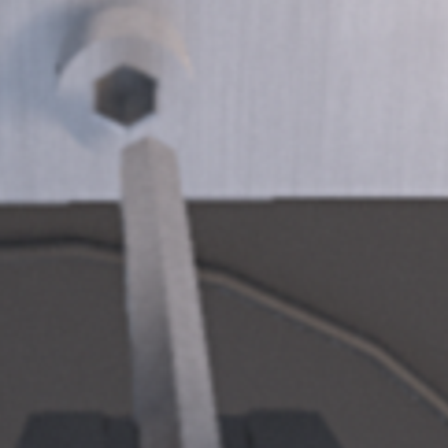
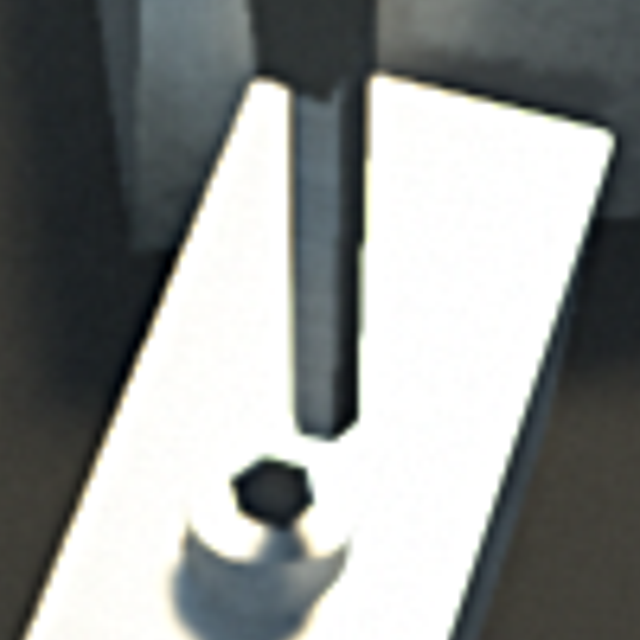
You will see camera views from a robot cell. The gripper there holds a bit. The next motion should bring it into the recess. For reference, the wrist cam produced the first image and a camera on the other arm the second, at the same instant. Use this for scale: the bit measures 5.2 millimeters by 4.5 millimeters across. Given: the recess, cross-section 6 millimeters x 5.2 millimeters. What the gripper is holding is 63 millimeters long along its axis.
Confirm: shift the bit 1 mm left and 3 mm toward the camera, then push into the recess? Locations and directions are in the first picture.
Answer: No. Swing the bit's tail end 4° away from the camera, pivoting on its tip. Then make that move, and slide it straight in.
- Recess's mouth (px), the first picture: (125, 98)
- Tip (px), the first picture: (147, 163)
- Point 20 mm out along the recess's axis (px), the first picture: (136, 215)
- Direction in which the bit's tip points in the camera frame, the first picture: [0.04, -0.52, 0.86]
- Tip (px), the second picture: (323, 419)
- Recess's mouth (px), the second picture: (272, 490)
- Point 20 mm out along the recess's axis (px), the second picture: (293, 298)
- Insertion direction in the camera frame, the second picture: [0.01, 0.51, 0.86]
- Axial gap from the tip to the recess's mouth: 7 mm
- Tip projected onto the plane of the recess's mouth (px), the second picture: (315, 483)
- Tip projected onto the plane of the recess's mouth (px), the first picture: (143, 125)
